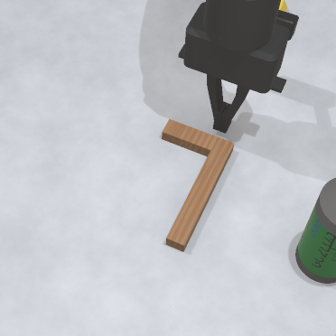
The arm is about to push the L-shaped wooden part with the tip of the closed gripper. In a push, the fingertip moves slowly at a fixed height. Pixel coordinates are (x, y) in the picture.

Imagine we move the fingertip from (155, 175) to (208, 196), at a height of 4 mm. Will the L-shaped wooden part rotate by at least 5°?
Yes.
